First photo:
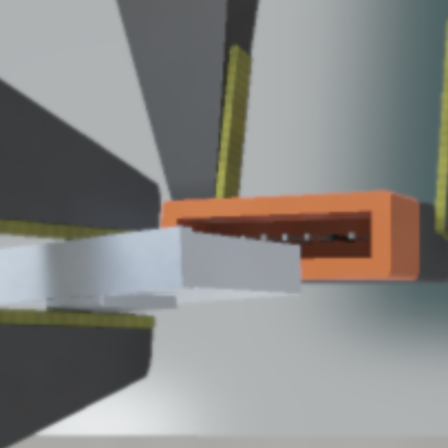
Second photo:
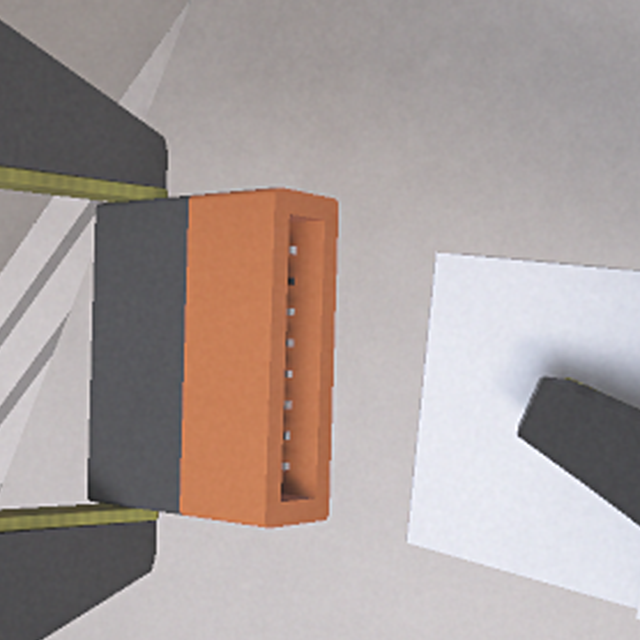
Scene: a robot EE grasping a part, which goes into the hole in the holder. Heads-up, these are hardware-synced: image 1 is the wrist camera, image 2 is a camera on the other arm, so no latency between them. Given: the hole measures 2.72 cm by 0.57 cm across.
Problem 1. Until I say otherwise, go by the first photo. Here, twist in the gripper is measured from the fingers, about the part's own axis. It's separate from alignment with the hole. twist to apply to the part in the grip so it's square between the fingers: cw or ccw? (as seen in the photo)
cw
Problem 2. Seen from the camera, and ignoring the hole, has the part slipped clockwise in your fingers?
No
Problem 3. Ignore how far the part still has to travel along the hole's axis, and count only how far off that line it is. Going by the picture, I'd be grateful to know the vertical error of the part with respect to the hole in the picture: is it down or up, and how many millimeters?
Down, 6.0 mm
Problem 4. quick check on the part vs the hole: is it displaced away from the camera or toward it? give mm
away from the camera, 2.6 mm
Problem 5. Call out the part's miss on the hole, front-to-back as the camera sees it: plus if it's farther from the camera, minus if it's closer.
+2.6 mm
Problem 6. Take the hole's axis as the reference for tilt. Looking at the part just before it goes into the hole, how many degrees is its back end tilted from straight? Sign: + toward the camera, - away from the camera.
-7°
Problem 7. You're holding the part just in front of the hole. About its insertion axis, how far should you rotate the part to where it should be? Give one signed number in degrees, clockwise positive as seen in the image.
+4°
